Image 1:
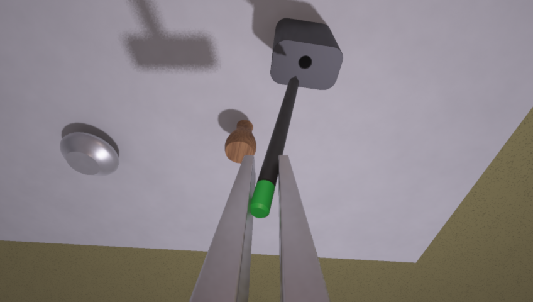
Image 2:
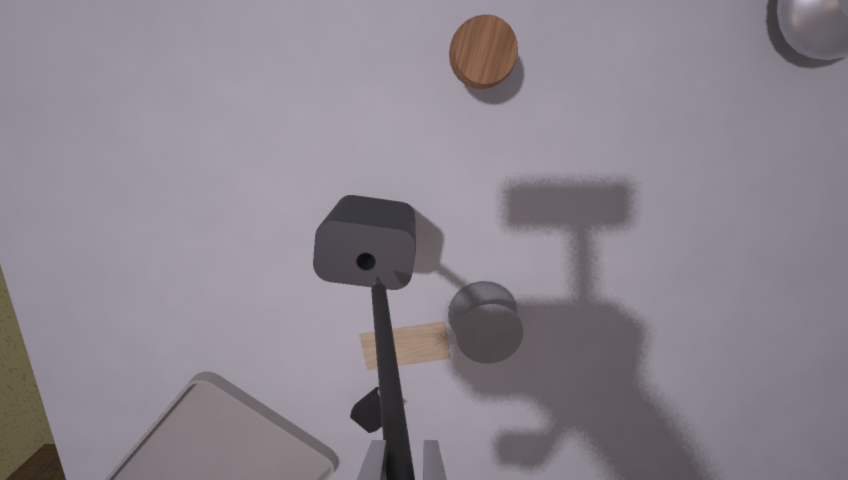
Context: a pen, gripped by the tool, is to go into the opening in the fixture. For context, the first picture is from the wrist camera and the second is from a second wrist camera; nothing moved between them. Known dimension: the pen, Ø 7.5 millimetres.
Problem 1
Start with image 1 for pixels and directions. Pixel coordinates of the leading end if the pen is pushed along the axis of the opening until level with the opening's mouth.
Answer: (294, 63)
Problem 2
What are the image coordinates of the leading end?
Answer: (295, 75)
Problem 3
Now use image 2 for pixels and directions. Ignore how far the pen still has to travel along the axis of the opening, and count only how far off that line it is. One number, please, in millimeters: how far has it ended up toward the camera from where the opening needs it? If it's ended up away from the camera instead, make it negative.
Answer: +3 mm
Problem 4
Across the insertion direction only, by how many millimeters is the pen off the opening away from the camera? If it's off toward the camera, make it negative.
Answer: -3 mm
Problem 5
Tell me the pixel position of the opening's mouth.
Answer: (365, 261)
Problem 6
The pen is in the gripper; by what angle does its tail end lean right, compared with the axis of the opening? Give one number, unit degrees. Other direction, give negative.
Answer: 8
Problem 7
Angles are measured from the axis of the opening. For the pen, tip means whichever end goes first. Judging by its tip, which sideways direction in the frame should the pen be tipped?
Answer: Right
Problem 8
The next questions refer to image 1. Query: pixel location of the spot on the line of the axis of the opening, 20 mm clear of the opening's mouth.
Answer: (306, 71)
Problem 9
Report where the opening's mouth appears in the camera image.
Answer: (305, 62)
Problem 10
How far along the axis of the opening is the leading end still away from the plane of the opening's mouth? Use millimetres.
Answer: 25 mm
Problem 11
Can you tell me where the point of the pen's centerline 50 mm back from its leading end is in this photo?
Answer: (288, 103)
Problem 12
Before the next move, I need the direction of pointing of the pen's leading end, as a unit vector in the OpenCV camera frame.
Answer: [0.18, -0.57, 0.80]
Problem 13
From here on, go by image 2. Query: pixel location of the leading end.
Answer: (377, 277)
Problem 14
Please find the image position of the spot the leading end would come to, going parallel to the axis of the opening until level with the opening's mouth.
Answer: (380, 260)
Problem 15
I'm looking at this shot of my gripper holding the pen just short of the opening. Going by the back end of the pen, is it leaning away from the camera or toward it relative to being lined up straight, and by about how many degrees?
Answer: Away from the camera, 2°
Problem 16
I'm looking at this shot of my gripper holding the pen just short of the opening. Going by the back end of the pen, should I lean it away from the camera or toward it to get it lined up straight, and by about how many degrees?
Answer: Toward the camera, 2°
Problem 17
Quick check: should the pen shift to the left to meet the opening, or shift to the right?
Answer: It should shift to the left.
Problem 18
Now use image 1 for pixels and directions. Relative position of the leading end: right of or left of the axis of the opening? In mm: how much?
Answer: left, 9 mm
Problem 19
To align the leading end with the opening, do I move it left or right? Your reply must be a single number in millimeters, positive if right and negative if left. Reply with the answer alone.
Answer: 9
